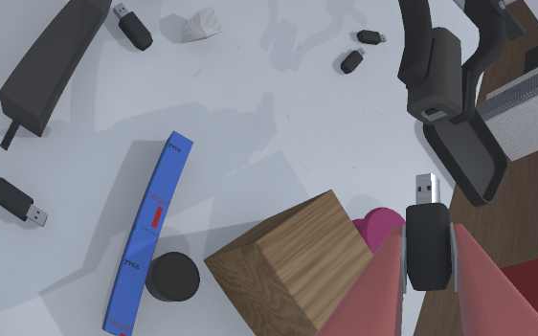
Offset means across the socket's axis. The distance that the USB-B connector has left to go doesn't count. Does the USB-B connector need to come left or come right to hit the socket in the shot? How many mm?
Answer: Right, 1.6 mm
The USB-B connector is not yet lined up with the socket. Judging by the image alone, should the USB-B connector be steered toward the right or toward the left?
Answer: Toward the right
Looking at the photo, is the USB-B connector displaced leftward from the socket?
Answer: Yes
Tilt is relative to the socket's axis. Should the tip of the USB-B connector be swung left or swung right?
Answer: It should be swung right.
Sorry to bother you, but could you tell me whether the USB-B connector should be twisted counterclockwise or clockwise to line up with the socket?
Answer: Counterclockwise
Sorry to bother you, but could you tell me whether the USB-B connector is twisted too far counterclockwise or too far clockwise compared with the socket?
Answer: Clockwise
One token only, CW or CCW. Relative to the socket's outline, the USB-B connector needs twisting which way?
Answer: CCW
